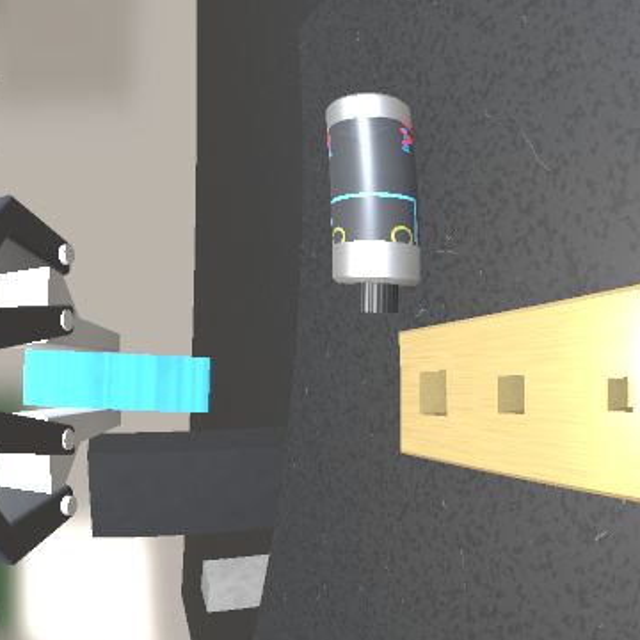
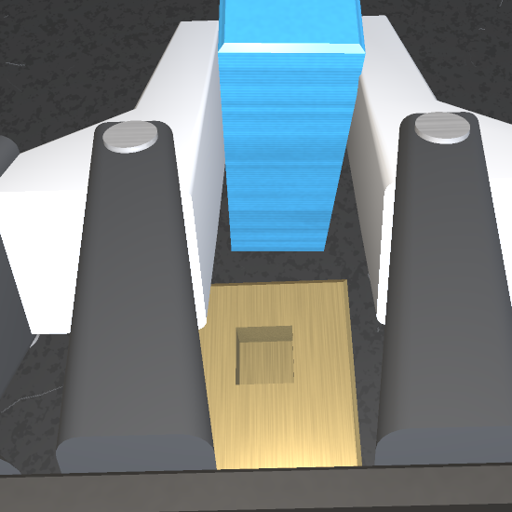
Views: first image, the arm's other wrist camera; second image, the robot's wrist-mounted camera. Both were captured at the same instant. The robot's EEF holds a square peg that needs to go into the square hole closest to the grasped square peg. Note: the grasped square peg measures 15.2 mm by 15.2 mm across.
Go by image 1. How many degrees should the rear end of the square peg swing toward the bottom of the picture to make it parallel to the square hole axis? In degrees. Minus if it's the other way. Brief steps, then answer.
Leading end at (205, 384)
50 mm back along its center line: (34, 377)
If it were straight, that would be at (34, 386)
The difference has a component of 9.3 px toward the top of the picture
At about 3.44 px/mm, that's 9.3 / 3.44 = 2.7 mm
Its rear end leans asin(2.7 / 50) = 3° that way, so its leading end points toward the bottom of the picture
So: +3
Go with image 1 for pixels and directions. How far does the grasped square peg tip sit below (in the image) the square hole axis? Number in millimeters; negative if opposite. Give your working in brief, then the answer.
Leading end at (205, 384), square hole at (432, 393)
Gap along the axis ≈ 84.8 mm
Pushed straight in, it lands at (432, 377)
Its miss has a component of 15.9 px toward the top of the picture
Scale that way ≈ 2.78 px/mm
Offset = 15.9 / 2.78 = 5.7 mm
So: -5.7
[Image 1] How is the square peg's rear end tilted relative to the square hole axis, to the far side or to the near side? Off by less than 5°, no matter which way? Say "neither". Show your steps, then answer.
If it were straight, the square peg would be seen about 79° from end-on
It's seen about 78° from end-on
Its rear end leans 79 - 78 = 1° to the near side, so its leading end points to the far side
So: neither
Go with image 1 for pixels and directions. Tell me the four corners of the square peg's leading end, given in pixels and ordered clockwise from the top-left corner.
(201, 362), (211, 360), (209, 409), (199, 406)
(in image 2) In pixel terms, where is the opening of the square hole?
(264, 354)
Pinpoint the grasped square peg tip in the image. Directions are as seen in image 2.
(276, 211)
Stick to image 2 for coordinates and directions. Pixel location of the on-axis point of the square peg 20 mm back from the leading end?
(280, 150)
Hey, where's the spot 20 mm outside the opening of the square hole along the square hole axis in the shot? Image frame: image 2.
(261, 331)
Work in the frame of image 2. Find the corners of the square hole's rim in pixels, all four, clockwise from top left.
(236, 327), (292, 325), (294, 382), (235, 384)
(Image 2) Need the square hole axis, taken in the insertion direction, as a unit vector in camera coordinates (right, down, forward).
[0.02, 0.53, 0.85]
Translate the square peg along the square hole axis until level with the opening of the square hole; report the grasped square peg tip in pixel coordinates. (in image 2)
(285, 354)
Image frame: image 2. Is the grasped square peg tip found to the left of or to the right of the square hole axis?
right
